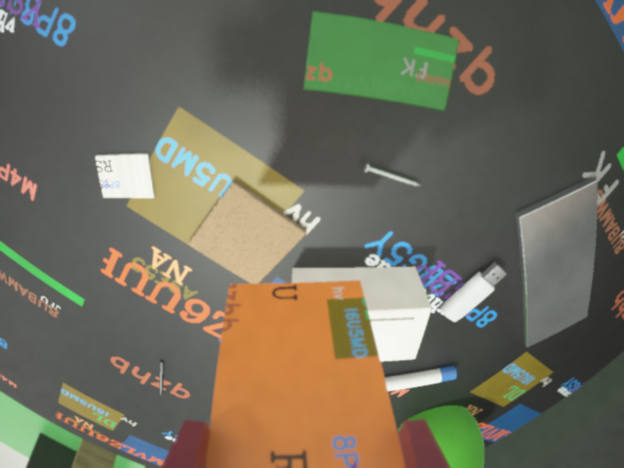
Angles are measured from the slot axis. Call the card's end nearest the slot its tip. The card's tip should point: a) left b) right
b
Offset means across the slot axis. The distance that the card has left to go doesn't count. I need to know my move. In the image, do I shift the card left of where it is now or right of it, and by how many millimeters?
Right of it, 29.1 mm
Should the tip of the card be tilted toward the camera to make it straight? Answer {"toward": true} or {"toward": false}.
{"toward": false}
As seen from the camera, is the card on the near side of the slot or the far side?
near
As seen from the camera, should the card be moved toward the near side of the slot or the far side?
far
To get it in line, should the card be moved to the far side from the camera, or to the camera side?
To the far side from the camera, 39.2 mm.
